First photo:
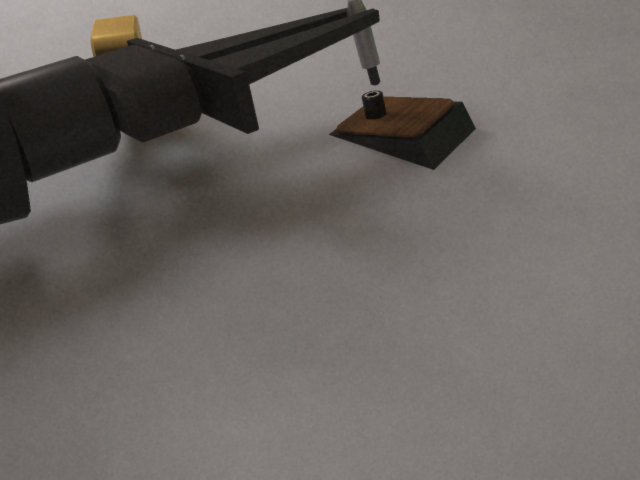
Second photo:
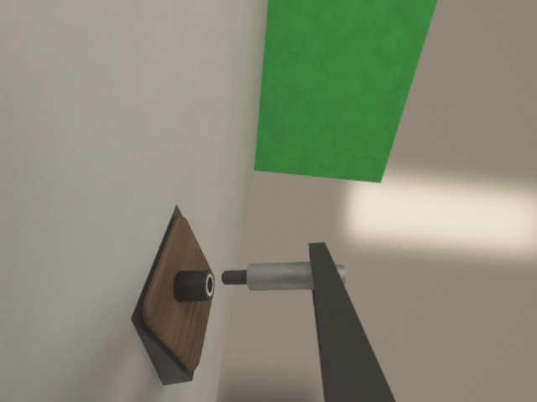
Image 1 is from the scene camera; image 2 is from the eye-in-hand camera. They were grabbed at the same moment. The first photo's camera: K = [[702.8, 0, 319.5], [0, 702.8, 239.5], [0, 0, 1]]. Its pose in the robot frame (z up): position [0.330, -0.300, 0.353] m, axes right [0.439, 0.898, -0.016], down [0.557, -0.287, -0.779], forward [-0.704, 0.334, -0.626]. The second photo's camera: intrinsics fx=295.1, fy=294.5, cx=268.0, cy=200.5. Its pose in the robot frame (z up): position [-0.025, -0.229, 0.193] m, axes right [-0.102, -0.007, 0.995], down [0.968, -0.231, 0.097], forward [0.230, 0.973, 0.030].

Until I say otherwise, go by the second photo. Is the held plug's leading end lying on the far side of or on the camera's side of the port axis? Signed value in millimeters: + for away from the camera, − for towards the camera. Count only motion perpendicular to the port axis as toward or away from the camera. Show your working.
The second photo: tip at x=223, y=277, port at x=209, y=284
The first photo: tip at x=375, y=84, port at x=371, y=94
Let g be the gap along the axis, d the offset away from the second photo's camera, and s the offset downward in the second photo
s ≈ -2.4 mm
In the second photo it looks 5.1 mm out along the axis: 0.94 g + 0.33 d = 5.1
In the first photo it looks 3.1 mm across the axis (right is positive): 1.0 d - 0.04 s = 3.1
Solving: g = 4.4 mm, d = 3.0 mm
So: +3.0
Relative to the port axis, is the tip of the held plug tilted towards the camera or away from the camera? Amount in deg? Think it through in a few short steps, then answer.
If it were straight, the held plug would be seen about 73° from end-on
It's seen about 69° from end-on
Its back end leans 73 - 69 = 4° towards the camera, so its tip points away from the camera
So: 4 degrees away
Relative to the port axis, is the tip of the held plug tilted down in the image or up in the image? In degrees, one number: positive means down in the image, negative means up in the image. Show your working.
Tip at x=223, y=277
30 mm back along its center line: x=299, y=275
If it were straight, that would be at x=300, y=273
The difference has a component of 1.8 px down in the image
At about 2.77 px/mm, that's 1.8 / 2.77 = 0.6 mm
Its back end leans asin(0.6 / 30) = 1° that way, so its tip points up in the image
So: -1
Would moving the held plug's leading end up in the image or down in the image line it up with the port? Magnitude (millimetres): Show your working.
Tip at x=223, y=277, port at x=209, y=284
Gap along the axis ≈ 4.3 mm
Pushed straight in, it lands at x=212, y=278
Its miss has a component of 6.5 px up in the image
Scale that way ≈ 2.68 px/mm
Offset = 6.5 / 2.68 = 2.4 mm
So: 2.4 mm down
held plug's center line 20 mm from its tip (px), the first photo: x=366, y=48
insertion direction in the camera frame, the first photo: [0.22, 0.84, 0.50]
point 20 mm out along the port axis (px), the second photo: x=261, y=282
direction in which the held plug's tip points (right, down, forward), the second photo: [-0.98, 0.08, 0.21]
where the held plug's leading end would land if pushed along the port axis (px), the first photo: x=377, y=91
